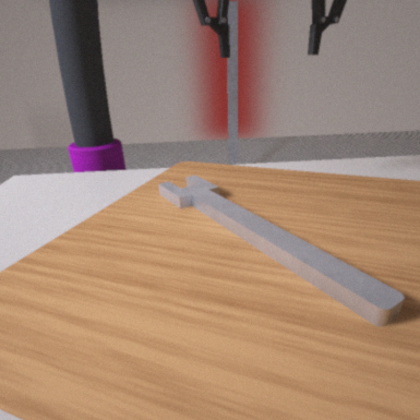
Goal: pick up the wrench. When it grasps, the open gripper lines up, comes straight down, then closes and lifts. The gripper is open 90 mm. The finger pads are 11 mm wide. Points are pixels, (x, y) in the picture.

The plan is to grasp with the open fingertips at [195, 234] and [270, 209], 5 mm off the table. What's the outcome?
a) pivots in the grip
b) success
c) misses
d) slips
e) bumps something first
b
